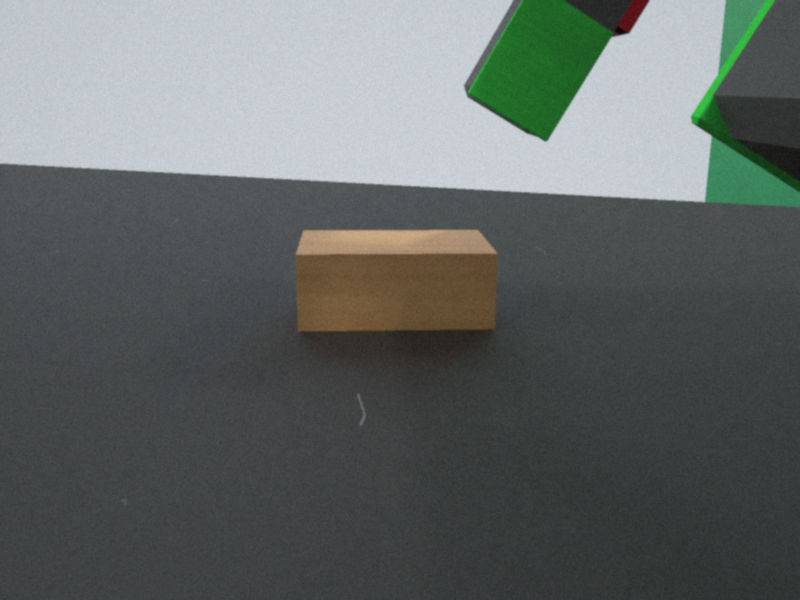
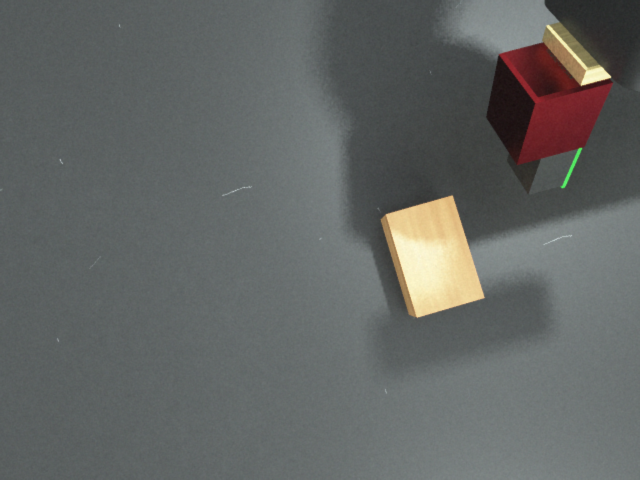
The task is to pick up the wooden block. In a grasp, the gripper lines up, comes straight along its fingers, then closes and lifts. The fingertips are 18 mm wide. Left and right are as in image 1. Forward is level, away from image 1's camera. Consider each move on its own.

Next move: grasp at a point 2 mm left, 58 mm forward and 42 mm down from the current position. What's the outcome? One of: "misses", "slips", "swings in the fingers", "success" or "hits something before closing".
hits something before closing

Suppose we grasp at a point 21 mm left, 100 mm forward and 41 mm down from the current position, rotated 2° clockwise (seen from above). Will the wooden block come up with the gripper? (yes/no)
yes

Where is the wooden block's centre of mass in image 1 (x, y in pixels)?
(393, 277)

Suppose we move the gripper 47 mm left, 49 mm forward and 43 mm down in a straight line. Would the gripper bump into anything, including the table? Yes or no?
Yes

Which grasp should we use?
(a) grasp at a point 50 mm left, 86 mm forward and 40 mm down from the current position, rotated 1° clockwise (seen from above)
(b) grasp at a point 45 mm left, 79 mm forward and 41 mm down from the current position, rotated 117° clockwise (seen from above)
(a)

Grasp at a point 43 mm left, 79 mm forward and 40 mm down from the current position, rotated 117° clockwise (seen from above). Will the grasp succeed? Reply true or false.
false
